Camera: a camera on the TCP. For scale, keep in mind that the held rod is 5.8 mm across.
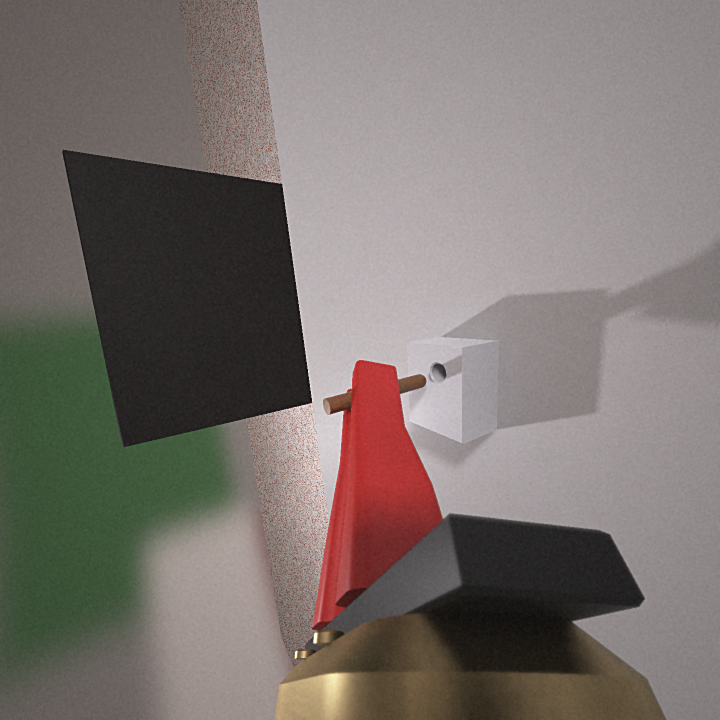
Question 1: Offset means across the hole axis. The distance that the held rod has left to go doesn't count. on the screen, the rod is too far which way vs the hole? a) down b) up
a

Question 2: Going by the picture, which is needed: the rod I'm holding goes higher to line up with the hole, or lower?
higher

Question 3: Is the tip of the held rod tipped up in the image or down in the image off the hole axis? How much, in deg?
1 deg up

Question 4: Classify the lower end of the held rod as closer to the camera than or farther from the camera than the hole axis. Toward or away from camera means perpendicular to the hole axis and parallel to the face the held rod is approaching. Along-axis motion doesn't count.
farther

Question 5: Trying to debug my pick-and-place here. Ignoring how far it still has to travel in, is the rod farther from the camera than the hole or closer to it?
Farther

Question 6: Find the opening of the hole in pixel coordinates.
(437, 372)

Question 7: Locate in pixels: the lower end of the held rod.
(424, 379)

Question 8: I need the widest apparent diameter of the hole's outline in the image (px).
19

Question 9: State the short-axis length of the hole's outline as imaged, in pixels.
14

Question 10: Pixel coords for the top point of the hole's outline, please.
(435, 363)

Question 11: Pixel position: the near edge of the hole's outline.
(444, 371)

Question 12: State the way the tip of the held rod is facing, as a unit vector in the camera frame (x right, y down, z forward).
[0.85, -0.18, 0.49]

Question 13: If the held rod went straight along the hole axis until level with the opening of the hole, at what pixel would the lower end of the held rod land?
(426, 379)

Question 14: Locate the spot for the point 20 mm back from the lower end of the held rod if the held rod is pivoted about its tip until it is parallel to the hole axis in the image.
(386, 389)
